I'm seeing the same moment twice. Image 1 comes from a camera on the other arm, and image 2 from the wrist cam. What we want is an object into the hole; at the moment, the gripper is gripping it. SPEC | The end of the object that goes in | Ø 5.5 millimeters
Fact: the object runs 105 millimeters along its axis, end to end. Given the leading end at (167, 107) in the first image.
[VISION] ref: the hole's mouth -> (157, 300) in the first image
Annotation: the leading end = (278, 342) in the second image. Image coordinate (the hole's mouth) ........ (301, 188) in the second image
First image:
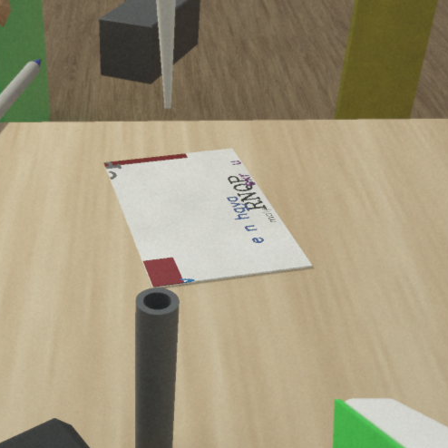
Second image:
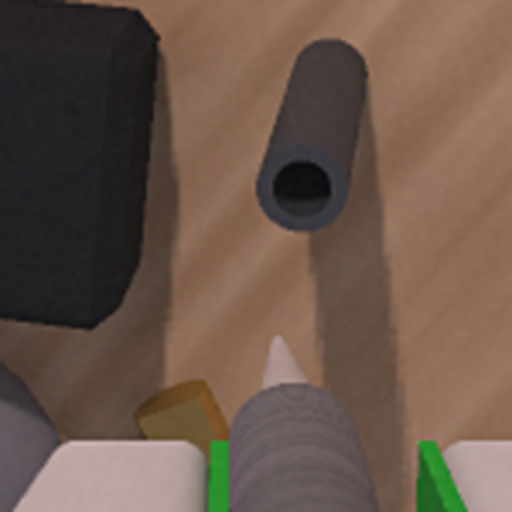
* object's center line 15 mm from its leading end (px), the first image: (166, 16)
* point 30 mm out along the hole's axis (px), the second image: (277, 286)
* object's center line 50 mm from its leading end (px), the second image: (300, 493)
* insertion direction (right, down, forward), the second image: [0.10, -0.31, 0.95]
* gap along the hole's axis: 42.8 mm
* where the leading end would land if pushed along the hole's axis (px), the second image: (312, 192)
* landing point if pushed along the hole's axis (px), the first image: (162, 299)
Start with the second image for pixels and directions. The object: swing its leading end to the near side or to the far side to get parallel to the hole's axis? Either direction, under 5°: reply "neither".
near side
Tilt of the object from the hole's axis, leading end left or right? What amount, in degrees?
left, 4°
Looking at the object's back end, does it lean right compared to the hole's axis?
yes
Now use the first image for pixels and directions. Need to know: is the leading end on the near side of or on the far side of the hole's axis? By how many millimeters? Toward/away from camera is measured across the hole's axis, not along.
far side, 0.4 mm
